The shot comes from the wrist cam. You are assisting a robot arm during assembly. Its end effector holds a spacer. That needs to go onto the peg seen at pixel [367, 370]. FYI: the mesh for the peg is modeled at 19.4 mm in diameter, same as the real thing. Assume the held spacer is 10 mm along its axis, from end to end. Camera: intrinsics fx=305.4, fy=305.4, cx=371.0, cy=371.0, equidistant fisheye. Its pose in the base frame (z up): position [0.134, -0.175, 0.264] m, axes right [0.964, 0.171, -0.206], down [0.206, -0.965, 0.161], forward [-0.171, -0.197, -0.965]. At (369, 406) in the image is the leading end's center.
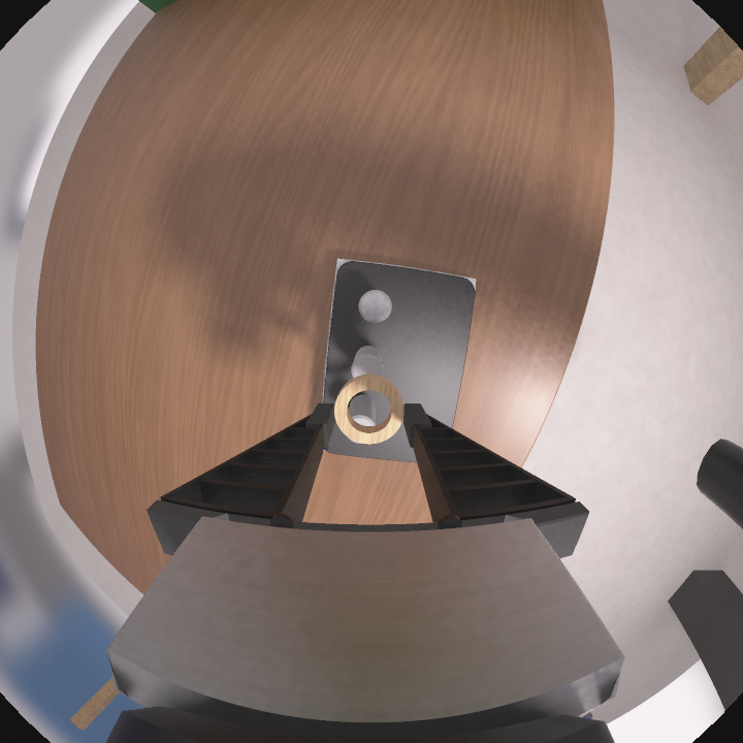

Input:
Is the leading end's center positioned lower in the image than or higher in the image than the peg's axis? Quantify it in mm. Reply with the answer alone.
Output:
Lower, 15.6 mm
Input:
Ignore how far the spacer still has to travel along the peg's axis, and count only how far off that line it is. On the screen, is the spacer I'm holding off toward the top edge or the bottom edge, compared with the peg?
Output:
bottom
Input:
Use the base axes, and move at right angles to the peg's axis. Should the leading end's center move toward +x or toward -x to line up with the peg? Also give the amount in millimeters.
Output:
-x, 3.9 mm
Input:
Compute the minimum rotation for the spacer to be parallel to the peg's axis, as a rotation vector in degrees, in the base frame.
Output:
[0, 0, 0]
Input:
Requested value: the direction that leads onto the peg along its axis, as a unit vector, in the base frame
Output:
[-0.21, -0.01, -0.98]
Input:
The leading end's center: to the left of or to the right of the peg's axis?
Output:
Right
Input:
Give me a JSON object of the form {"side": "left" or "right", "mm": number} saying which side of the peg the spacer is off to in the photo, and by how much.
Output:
{"side": "right", "mm": 1.3}
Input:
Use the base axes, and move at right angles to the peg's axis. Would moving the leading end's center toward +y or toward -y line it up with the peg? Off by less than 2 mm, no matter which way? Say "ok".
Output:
+y
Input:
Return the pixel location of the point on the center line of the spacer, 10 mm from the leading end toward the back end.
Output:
(369, 412)
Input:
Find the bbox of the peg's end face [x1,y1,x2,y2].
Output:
[353, 357, 381, 384]
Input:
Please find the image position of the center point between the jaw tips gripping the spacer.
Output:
(369, 414)
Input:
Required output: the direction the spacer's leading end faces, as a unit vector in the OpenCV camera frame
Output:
[0.00, -0.19, 0.98]
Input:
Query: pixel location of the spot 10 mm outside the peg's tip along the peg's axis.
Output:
(367, 374)
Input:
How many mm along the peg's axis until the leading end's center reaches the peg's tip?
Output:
Can't tell exactly when looking along the axis: roughly 18 to 37 mm. A side view would settle it.
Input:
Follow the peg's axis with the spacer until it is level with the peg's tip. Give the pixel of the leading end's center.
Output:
(369, 396)
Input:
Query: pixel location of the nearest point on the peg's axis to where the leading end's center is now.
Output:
(366, 378)
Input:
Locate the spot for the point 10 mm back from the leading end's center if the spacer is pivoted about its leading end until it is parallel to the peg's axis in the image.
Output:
(369, 412)
